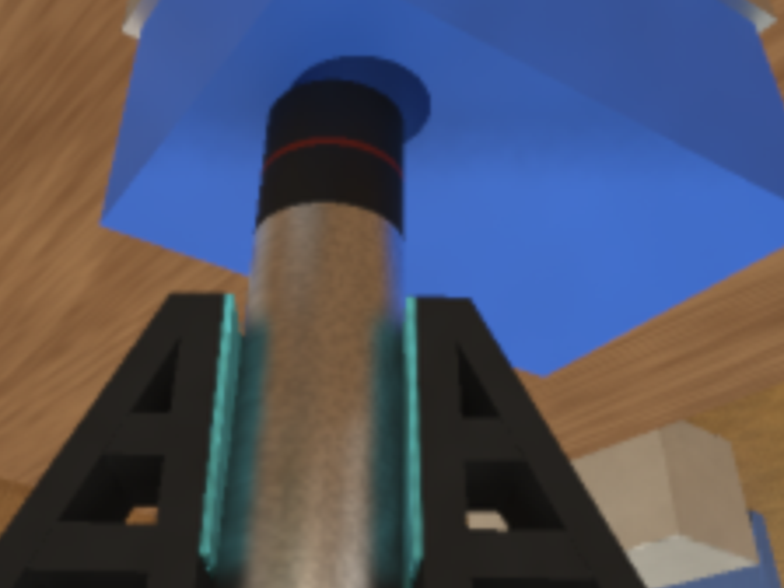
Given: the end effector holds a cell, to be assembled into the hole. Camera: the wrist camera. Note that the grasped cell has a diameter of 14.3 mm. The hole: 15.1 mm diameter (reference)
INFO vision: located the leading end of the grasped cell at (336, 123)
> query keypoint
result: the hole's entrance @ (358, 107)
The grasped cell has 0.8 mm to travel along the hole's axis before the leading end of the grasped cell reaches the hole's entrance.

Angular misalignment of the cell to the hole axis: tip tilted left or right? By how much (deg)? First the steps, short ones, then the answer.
Tip at (336, 123)
30 mm back along its center line: (320, 391)
If it were straight, that would be at (328, 388)
The difference has a component of 8.1 px left
At about 11.76 px/mm, that's 8.1 / 11.76 = 0.7 mm
Its rear end leans asin(0.7 / 30) = 1° that way, so its tip points right
=> 1 deg right

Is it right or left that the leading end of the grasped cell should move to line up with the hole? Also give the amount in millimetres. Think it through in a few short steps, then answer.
Tip at (336, 123), hole at (358, 107)
Gap along the axis ≈ 0.8 mm
Pushed straight in, it lands at (336, 118)
Its miss has a component of 21.9 px left
Scale that way ≈ 9.6 px/mm
Offset = 21.9 / 9.6 = 2.3 mm
=> 2.3 mm right

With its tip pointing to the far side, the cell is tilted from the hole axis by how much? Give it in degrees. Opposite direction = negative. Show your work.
If it were straight, the cell would be seen about 48° from end-on
It's seen about 49° from end-on
Its rear end leans 49 - 48 = 1° to the far side, so its tip points to the near side
=> -1

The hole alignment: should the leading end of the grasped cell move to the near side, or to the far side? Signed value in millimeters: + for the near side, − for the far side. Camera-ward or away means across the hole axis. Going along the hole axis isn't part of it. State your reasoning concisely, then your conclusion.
Tip at (336, 123), hole at (358, 107)
Gap along the axis ≈ 0.8 mm
Pushed straight in, it lands at (336, 118)
Its miss has a component of 10.6 px to the far side
Scale that way ≈ 6.47 px/mm
Offset = 10.6 / 6.47 = 1.6 mm
=> 1.6

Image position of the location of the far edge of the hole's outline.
(356, 154)

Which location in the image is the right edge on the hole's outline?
(430, 109)

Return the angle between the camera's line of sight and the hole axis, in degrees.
47

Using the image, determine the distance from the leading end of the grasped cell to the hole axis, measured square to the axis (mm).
2.8
